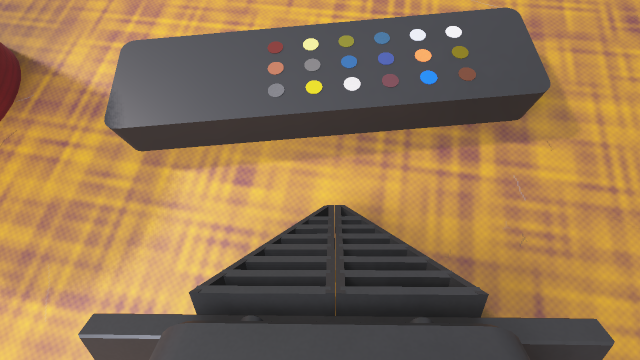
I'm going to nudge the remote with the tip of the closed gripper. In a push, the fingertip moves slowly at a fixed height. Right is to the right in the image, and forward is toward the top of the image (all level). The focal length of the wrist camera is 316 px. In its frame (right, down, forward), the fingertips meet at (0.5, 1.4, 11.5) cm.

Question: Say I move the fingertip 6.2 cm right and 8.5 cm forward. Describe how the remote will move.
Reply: It slides, and turns counterclockwise by about 20° (seen from above).

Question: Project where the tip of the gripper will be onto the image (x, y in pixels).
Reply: (466, 37)
